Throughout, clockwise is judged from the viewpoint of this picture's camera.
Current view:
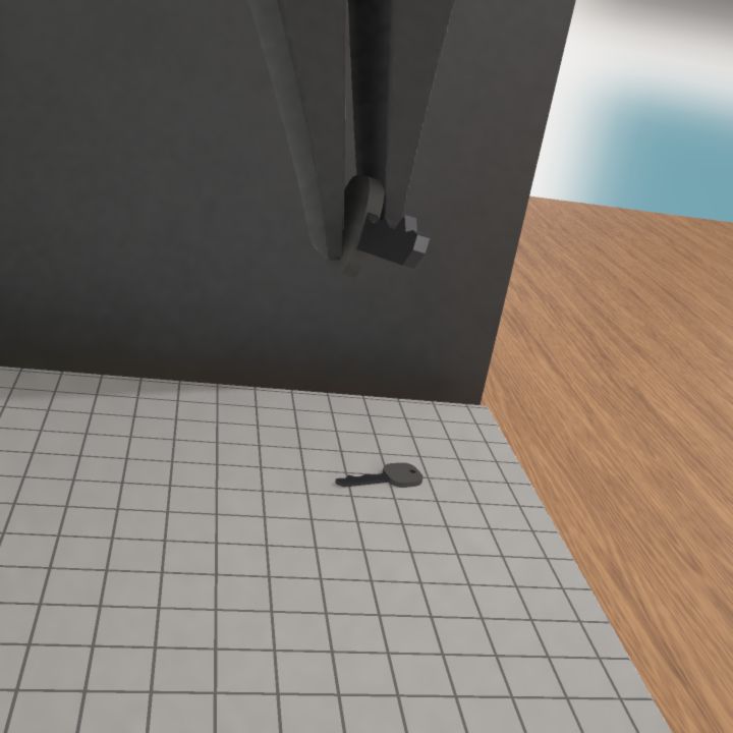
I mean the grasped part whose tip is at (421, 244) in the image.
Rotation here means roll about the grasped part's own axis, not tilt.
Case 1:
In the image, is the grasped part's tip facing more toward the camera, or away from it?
Toward
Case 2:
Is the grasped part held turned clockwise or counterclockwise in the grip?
Clockwise
